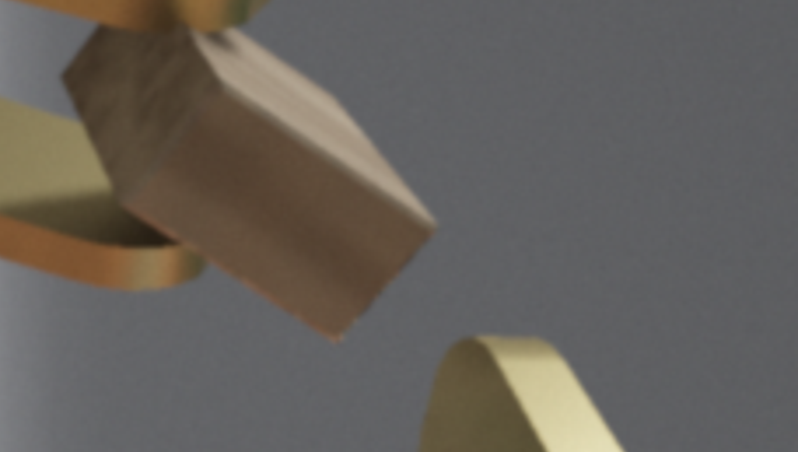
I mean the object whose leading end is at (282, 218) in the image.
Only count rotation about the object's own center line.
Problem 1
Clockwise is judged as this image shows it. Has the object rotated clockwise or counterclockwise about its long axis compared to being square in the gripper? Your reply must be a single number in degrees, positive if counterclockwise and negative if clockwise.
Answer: -32

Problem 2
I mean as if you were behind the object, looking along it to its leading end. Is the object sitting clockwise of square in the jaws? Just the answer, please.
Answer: No

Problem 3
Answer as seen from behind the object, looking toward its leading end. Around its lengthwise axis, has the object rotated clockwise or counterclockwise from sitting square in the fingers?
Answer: Counterclockwise

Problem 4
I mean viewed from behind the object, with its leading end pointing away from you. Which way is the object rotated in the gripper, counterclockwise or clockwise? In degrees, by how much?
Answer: 32° counterclockwise
